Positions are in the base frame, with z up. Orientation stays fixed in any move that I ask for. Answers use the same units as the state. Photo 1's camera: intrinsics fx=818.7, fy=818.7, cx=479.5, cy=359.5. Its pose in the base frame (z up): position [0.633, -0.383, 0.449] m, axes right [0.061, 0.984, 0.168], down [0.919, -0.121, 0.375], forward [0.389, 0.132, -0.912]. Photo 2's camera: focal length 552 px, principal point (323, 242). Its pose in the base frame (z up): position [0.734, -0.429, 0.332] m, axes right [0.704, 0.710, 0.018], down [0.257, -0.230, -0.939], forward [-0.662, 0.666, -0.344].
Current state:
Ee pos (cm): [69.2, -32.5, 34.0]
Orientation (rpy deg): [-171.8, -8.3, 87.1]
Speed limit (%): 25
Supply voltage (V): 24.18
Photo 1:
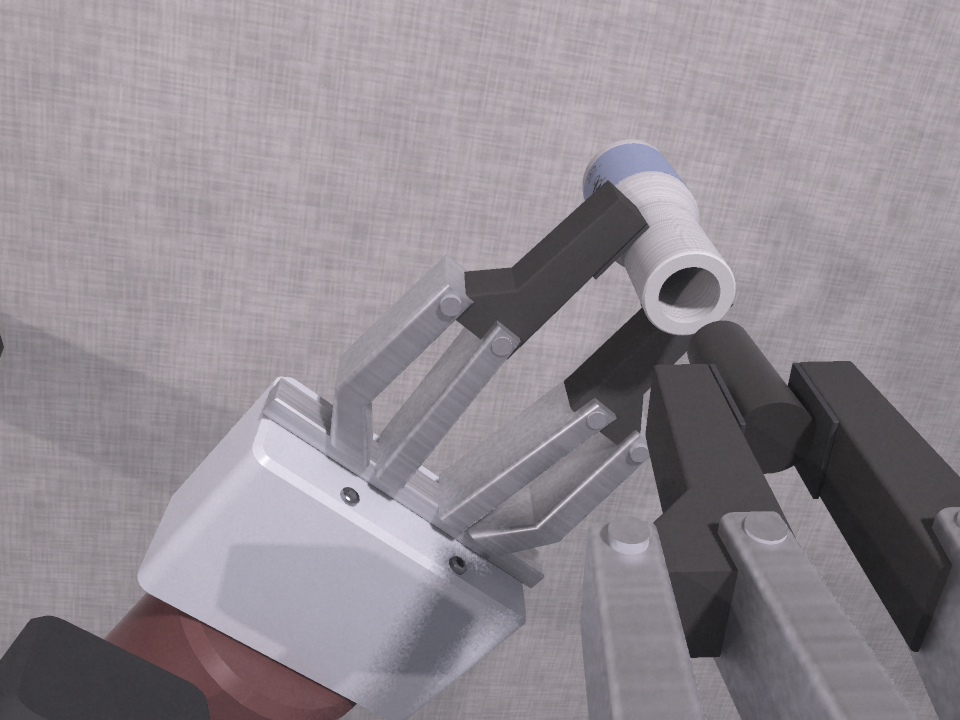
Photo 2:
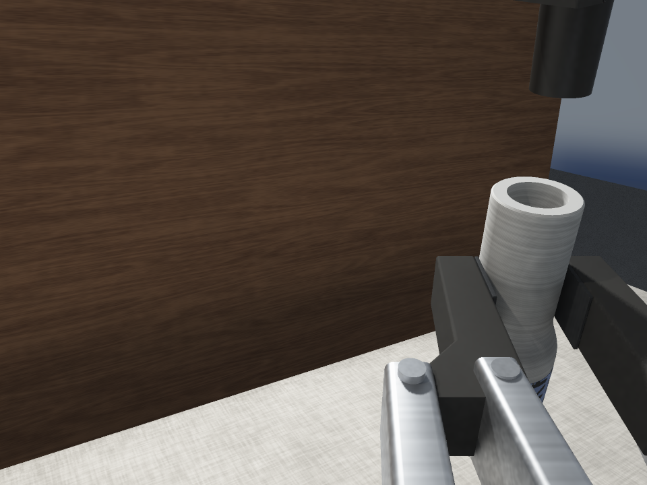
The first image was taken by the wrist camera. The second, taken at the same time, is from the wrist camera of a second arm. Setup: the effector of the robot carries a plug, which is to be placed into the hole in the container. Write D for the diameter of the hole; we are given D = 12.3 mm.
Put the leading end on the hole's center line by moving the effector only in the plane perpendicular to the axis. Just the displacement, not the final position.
[0.0, 0.0, 0.0]

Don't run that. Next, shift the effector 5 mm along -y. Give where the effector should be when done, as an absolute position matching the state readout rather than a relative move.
[69.2, -33.0, 34.0]
